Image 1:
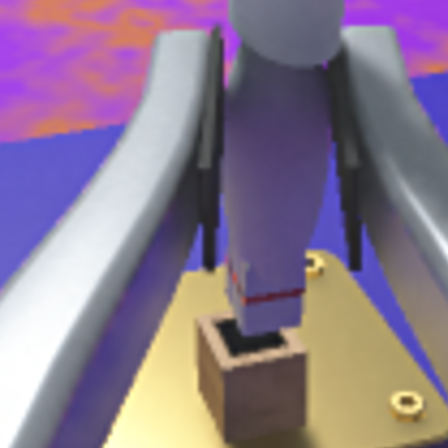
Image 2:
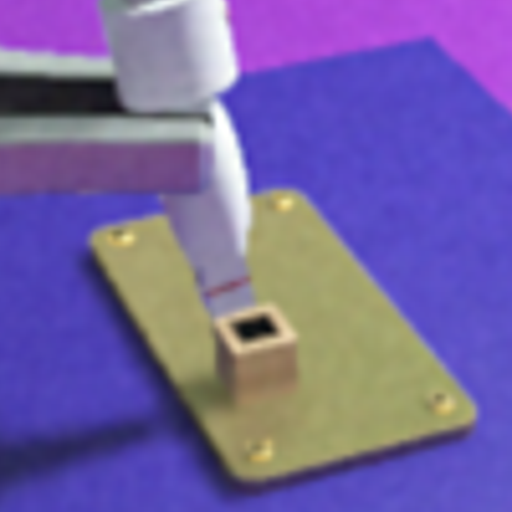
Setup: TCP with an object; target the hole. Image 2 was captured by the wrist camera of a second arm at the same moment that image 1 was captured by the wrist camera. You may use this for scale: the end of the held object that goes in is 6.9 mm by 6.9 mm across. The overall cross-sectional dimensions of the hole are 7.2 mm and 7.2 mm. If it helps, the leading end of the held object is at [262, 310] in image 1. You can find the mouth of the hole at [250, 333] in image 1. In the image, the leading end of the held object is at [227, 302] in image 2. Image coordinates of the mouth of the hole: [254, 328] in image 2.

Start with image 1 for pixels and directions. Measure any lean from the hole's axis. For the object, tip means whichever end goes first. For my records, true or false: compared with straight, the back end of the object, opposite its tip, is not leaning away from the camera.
True
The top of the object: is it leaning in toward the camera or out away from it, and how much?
In toward the camera, 8 degrees
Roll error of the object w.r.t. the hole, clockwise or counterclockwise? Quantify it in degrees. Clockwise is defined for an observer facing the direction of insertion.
Unclear from this view: somewhere between 14° clockwise and 14° counterclockwise. A closer look or another angle would help.
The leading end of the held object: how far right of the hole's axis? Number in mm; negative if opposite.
1.5
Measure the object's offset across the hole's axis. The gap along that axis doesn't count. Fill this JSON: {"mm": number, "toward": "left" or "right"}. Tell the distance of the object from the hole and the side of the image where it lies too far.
{"mm": 1.5, "toward": "right"}
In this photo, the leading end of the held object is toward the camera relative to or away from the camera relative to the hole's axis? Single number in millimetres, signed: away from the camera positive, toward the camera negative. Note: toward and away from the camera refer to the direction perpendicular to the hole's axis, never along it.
-4.1
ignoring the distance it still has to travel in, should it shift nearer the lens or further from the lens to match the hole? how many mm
further from the lens, 4.1 mm
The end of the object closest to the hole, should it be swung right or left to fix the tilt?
It should be swung right.
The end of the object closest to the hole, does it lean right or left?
It leans left.
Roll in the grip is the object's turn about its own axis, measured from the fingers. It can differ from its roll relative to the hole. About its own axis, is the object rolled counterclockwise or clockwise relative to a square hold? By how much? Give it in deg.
Unclear from this view: probably between 14° counterclockwise and 41° counterclockwise. A closer look or another angle would help.
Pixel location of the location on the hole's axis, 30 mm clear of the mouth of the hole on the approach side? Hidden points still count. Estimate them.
[246, 105]
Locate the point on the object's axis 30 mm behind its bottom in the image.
[278, 92]
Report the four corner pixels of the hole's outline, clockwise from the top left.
[211, 321], [268, 310], [289, 345], [231, 358]
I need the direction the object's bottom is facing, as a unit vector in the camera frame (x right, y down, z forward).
[-0.02, 0.90, 0.44]
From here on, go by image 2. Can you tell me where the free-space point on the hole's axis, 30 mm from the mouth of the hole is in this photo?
[249, 160]
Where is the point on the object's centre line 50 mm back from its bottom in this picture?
[162, 14]
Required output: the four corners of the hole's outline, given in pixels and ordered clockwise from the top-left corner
[225, 321], [267, 311], [284, 335], [241, 345]
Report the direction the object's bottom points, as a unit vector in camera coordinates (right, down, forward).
[0.14, 0.72, 0.68]
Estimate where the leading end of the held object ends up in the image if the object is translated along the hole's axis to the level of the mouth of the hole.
[228, 334]
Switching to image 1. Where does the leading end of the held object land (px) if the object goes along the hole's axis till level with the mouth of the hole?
[262, 355]
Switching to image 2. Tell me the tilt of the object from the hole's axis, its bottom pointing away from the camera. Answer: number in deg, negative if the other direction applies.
4
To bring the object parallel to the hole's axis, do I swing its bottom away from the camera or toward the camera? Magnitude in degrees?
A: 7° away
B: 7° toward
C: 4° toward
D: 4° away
C
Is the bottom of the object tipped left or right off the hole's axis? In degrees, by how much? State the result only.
Right, 8°
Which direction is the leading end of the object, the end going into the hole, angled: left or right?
right
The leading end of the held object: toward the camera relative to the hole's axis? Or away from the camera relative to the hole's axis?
Toward
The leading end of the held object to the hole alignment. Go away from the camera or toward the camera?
Away
